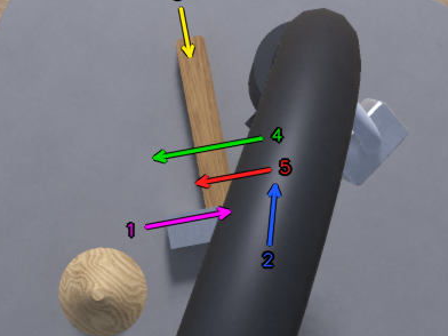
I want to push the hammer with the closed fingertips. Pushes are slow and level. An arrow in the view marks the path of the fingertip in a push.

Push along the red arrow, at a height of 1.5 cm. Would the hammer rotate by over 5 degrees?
Yes
